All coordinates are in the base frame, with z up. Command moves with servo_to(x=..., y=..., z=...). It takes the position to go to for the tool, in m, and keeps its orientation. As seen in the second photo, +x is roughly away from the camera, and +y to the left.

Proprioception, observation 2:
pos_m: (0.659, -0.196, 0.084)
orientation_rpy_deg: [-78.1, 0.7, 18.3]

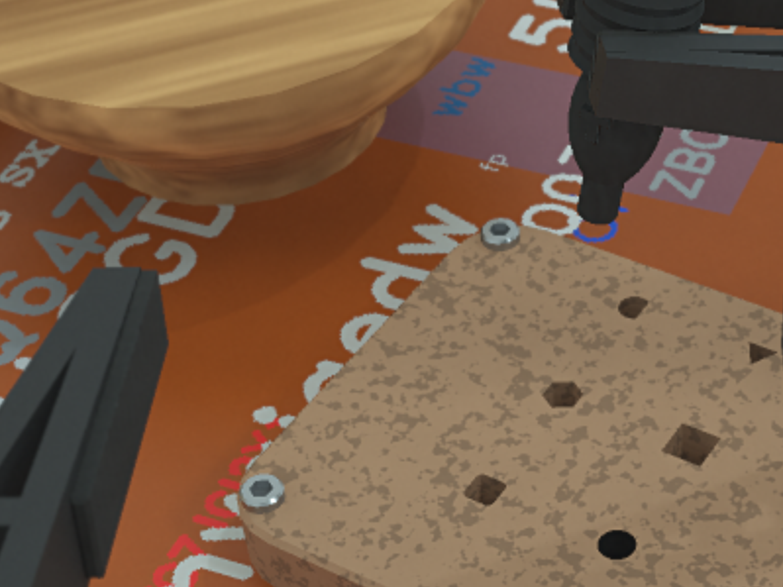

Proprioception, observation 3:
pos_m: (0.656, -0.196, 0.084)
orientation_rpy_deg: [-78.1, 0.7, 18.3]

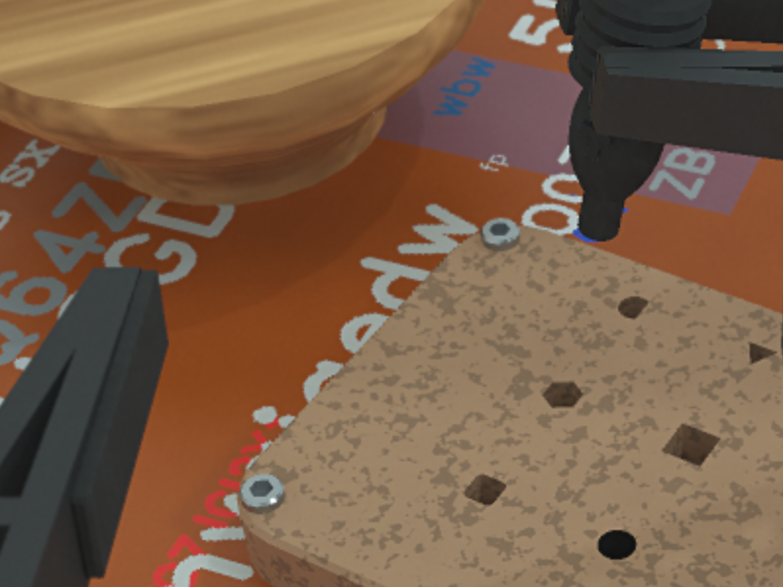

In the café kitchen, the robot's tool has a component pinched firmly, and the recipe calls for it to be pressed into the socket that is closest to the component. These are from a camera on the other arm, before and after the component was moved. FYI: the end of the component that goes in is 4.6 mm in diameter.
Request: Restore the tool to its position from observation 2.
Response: servo_to(x=0.659, y=-0.196, z=0.084)

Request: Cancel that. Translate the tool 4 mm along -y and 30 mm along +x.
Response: servo_to(x=0.686, y=-0.200, z=0.084)

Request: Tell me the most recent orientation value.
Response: [-78.1, 0.7, 18.3]
